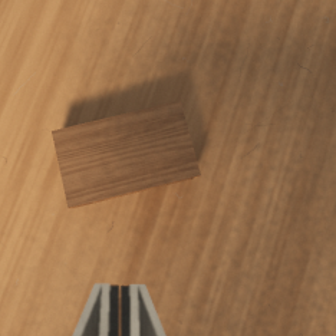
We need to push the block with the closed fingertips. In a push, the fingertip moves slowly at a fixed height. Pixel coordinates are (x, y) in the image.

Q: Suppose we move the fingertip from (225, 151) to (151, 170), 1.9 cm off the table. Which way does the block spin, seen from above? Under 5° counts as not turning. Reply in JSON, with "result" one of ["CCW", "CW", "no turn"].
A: {"result": "CW"}

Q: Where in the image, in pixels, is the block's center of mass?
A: (125, 156)

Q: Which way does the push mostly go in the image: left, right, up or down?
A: left
